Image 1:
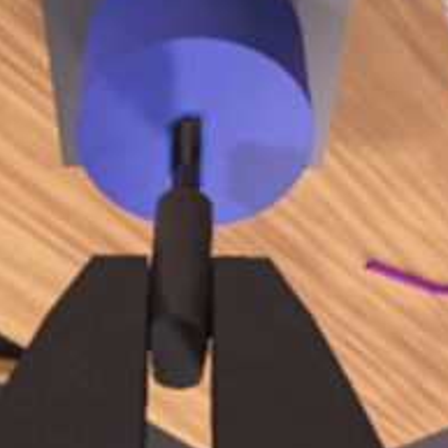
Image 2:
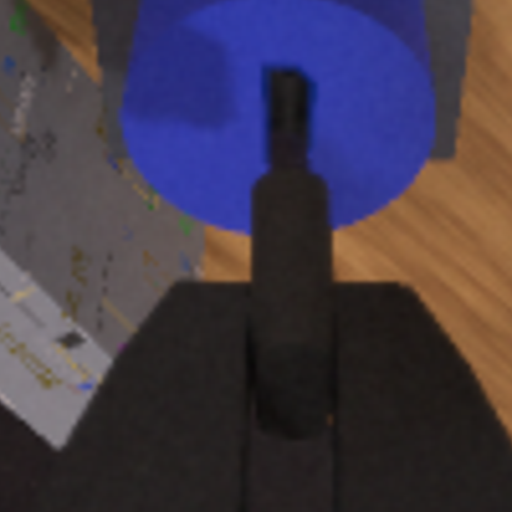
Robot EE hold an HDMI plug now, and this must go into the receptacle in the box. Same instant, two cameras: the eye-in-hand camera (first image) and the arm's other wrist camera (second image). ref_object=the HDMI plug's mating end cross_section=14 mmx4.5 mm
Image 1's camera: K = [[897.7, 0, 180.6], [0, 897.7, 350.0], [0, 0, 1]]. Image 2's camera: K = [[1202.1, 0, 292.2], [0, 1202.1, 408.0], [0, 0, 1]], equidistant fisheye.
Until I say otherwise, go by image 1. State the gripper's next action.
It's lined up and straight, so slide it straight in.

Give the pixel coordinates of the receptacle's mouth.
(186, 151)

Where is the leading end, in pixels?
(186, 195)

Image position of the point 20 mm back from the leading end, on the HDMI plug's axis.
(181, 286)

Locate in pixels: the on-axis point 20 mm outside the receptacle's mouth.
(185, 235)

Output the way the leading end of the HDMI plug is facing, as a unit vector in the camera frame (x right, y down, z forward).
[0.04, -0.78, 0.63]

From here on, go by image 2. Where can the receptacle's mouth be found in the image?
(289, 115)

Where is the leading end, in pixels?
(288, 174)

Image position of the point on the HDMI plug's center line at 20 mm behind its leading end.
(291, 300)

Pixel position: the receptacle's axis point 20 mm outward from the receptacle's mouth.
(287, 225)

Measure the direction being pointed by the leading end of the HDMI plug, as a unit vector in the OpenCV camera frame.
[-0.02, -0.81, 0.59]

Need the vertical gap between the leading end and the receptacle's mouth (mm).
11 mm

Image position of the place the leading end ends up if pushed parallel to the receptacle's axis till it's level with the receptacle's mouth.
(289, 116)

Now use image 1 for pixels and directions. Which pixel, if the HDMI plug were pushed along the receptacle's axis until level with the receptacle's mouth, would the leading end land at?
(186, 150)
